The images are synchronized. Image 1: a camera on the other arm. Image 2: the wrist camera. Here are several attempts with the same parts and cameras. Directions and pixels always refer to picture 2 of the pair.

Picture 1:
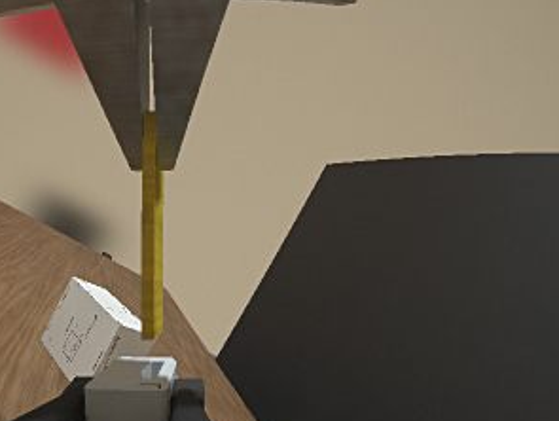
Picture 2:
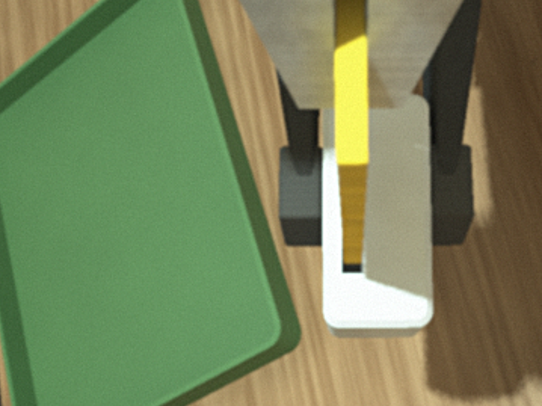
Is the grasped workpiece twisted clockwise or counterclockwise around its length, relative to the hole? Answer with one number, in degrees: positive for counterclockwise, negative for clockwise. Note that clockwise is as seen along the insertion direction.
0.0
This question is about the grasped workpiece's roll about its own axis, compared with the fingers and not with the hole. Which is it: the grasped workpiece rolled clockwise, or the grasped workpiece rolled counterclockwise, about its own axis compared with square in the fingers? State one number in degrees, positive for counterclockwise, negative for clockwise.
0.5
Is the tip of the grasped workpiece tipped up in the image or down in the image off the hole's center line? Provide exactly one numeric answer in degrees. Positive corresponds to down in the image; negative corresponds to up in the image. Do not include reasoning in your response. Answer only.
0.0
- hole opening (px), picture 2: (351, 203)
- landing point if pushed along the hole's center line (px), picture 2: (351, 204)
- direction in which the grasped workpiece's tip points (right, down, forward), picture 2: [0.00, 0.10, 1.00]
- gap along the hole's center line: 11 mm

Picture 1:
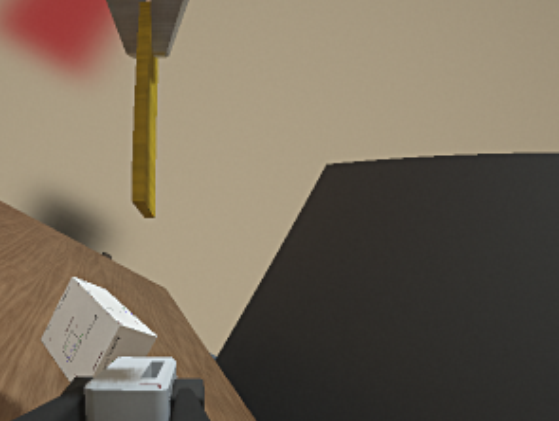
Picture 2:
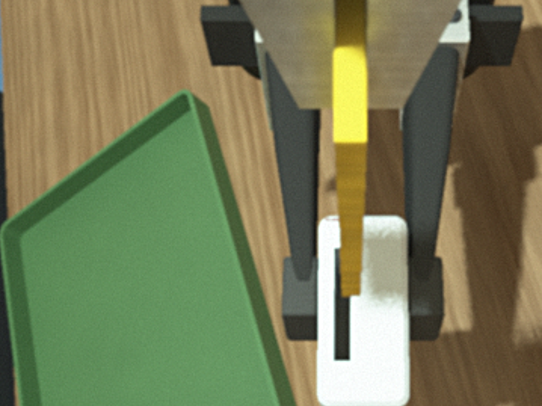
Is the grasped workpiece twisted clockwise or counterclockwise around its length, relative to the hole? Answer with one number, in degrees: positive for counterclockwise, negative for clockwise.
0.0
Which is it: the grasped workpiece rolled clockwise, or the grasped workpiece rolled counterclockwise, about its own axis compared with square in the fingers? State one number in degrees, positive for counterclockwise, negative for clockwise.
0.0
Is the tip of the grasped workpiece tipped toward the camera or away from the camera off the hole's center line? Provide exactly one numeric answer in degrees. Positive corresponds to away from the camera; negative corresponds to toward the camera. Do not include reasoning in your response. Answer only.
0.0
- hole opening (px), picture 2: (342, 303)
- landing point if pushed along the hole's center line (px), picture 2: (351, 292)
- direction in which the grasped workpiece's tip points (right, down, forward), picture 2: [0.00, 0.23, 0.97]
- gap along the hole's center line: 49 mm

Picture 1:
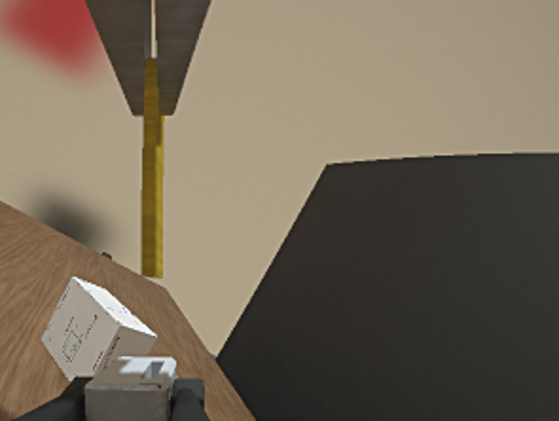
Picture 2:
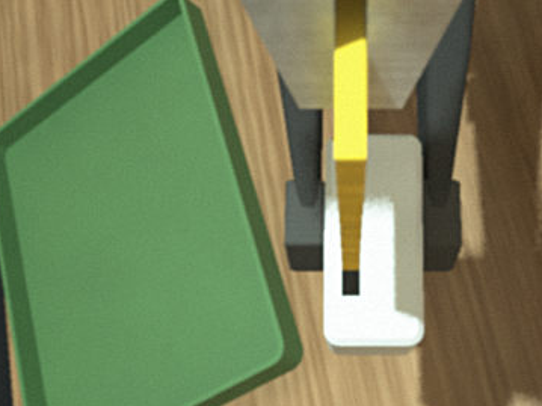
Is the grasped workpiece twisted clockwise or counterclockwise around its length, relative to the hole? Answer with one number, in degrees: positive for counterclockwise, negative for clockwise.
0.0
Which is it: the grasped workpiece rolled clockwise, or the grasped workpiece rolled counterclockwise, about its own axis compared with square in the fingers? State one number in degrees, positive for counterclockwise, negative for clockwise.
0.0
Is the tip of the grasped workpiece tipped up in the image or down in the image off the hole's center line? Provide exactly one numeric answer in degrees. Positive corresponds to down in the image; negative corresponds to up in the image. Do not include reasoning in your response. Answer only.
0.0
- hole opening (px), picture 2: (350, 232)
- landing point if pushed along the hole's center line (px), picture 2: (350, 232)
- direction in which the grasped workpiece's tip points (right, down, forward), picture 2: [0.00, 0.12, 0.99]
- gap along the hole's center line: 29 mm
